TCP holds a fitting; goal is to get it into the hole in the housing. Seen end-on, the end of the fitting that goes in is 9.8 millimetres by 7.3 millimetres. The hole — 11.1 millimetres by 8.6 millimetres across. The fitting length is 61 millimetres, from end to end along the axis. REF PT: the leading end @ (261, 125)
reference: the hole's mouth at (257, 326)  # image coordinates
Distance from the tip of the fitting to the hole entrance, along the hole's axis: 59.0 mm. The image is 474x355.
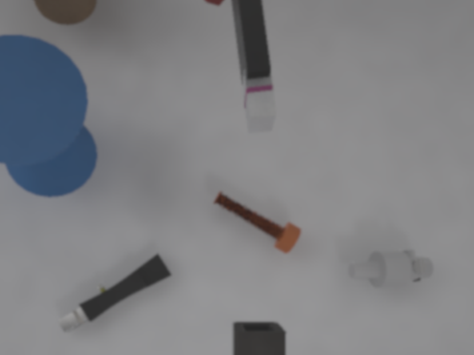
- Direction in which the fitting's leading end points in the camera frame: [0.11, 0.99, -0.09]
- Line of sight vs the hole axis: 79 deg
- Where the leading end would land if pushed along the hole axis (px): (260, 330)
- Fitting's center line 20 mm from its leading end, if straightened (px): (262, 53)

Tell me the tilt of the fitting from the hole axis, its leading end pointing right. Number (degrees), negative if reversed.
+7

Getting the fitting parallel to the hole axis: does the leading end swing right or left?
Left

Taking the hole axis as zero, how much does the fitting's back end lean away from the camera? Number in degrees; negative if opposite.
+8
